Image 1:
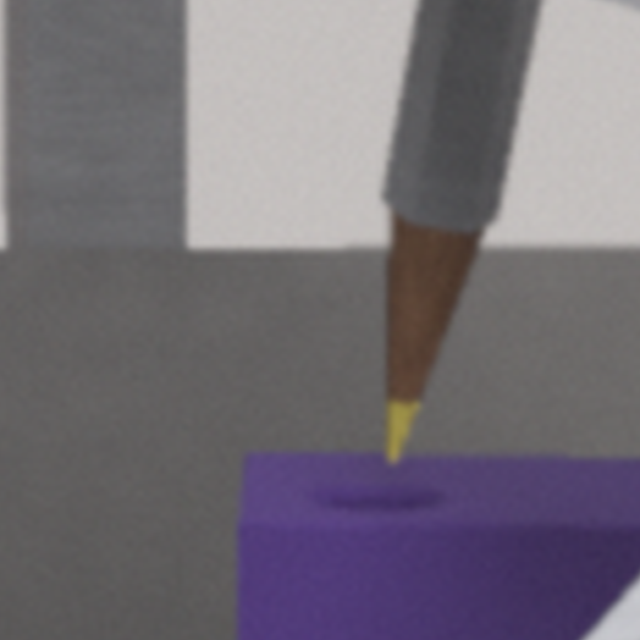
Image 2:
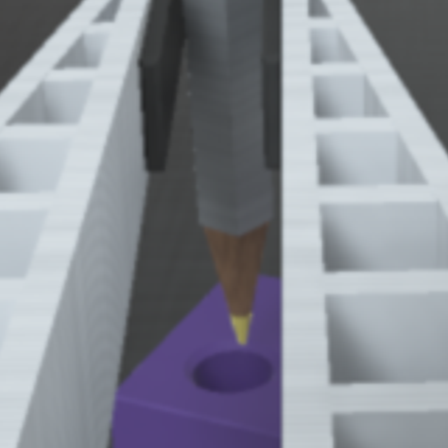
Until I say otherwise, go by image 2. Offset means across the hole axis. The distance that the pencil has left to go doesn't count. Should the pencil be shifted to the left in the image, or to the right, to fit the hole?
It should be shifted to the left.
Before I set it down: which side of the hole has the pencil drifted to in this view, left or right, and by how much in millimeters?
Right, 1.5 millimeters
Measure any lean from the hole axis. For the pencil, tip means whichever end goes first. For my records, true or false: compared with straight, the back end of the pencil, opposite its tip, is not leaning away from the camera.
True
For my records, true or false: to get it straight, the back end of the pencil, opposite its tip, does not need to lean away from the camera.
False
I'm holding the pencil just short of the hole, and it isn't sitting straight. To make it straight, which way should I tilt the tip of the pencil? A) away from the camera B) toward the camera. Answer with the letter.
B
